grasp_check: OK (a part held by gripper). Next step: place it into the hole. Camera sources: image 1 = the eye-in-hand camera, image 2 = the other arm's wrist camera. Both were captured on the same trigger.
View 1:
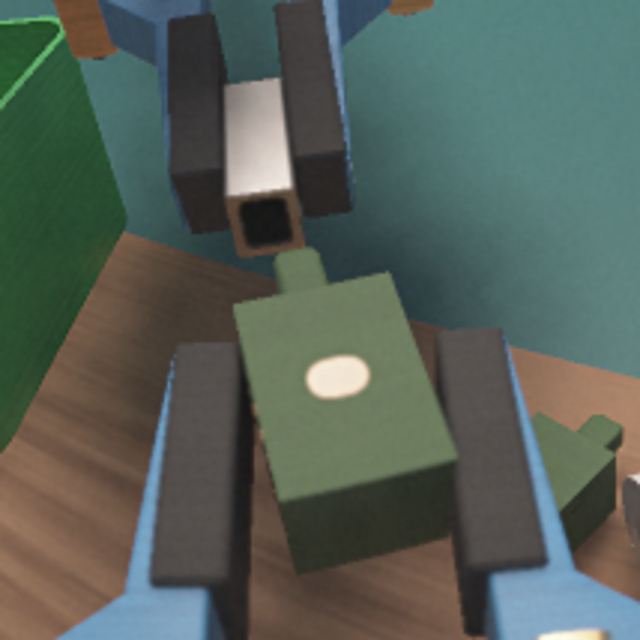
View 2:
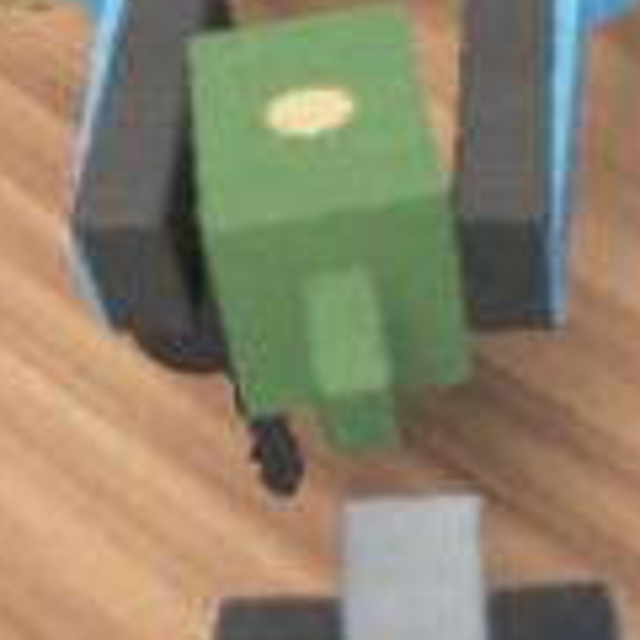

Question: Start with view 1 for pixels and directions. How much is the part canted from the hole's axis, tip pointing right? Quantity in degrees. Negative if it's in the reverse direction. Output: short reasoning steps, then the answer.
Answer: Tip at (295, 267)
30 mm back along its center line: (360, 483)
If it were straight, that would be at (321, 476)
The difference has a component of 37.8 px right
At about 9.93 px/mm, that's 37.8 / 9.93 = 3.8 mm
Its tail end leans asin(3.8 / 30) = 7° that way, so its tip points left
Answer: -7

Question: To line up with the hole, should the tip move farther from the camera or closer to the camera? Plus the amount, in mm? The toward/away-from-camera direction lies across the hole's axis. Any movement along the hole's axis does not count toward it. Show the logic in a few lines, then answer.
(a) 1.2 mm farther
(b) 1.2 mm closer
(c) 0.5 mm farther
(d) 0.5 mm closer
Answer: View 1: tip at (295, 267), hole at (265, 223)
View 2: tip at (361, 422), hole at (414, 545)
Let g be the gap along the axis, d the offset away from view 1's camera, and s the offset to the right in view 1
s ≈ 3.2 mm
In view 1 it looks 5.5 mm out along the axis: 0.68 g + 0.74 d - 0.01 s = 5.5
In view 2 it looks 8.4 mm out along the axis: 0.84 g - 0.54 d - 0.06 s = 8.4
Solving: g = 9.5 mm, d = -1.2 mm
Answer: a

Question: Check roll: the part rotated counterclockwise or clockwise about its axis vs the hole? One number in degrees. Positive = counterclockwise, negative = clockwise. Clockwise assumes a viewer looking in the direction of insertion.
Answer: -3

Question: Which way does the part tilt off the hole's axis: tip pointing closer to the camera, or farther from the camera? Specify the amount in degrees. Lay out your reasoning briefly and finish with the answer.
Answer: If it were straight, the part would be seen about 45° from end-on
It's seen about 51° from end-on
Its tail end leans 51 - 45 = 6° farther from the camera, so its tip points closer to the camera
Answer: 6 degrees closer

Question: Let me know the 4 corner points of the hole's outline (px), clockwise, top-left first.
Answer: (238, 204), (283, 197), (292, 241), (248, 248)

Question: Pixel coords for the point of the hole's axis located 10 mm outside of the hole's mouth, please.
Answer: (270, 279)

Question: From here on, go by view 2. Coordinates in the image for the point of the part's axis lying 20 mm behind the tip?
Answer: (330, 229)

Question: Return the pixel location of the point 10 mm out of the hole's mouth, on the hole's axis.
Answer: (410, 421)

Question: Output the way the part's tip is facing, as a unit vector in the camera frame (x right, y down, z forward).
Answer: [0.16, 0.59, -0.79]

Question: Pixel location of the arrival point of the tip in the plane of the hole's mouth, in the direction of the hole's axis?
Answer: (362, 540)

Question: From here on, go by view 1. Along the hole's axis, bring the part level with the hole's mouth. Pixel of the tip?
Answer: (290, 214)
